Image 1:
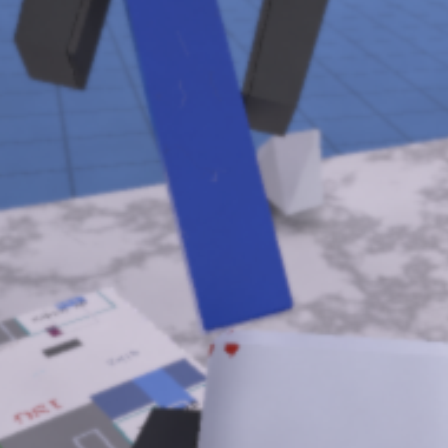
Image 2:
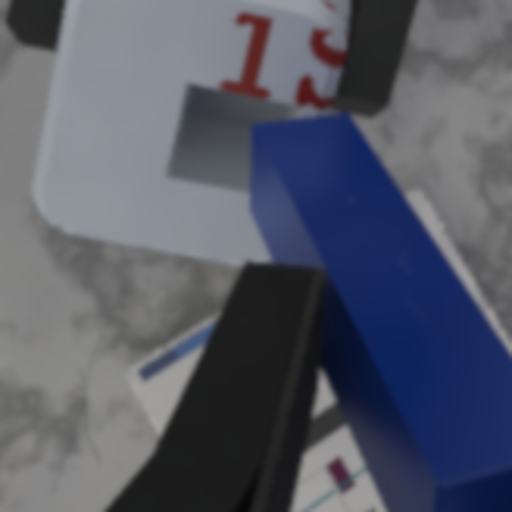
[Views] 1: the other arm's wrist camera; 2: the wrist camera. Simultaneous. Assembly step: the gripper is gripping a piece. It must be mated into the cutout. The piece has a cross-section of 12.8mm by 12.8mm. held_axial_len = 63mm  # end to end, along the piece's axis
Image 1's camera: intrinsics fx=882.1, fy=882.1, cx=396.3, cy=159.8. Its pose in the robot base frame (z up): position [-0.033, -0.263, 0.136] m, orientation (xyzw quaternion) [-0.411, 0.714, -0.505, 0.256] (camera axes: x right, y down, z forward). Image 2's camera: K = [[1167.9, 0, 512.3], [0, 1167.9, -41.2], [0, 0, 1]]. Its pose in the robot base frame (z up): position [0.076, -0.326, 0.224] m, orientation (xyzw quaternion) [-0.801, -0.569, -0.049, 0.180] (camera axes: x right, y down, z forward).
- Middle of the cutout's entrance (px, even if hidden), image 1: x=306, y=344
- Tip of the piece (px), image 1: x=246, y=322
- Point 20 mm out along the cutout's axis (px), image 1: x=317, y=210
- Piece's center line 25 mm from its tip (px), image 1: x=206, y=159
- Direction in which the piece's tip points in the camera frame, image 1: [0.26, 0.95, -0.16]
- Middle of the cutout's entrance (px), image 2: x=231, y=141
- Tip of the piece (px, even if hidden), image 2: x=298, y=159
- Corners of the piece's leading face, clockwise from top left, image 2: x=254, y=125, x=344, y=113, x=339, y=192, x=251, y=205
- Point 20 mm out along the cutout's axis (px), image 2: x=210, y=231
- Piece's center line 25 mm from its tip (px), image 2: x=359, y=268
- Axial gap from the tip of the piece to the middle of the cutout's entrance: 2.5 mm
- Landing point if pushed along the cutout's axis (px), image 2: x=299, y=149
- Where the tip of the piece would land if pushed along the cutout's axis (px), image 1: x=244, y=340
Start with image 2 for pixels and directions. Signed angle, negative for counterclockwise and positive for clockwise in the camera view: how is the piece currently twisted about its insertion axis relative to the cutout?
-10.7°
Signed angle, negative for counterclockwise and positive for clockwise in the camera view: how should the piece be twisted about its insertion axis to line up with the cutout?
10.7°
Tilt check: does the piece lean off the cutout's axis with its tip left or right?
Left
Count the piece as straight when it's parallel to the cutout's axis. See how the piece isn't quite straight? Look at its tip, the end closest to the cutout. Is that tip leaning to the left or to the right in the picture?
Left
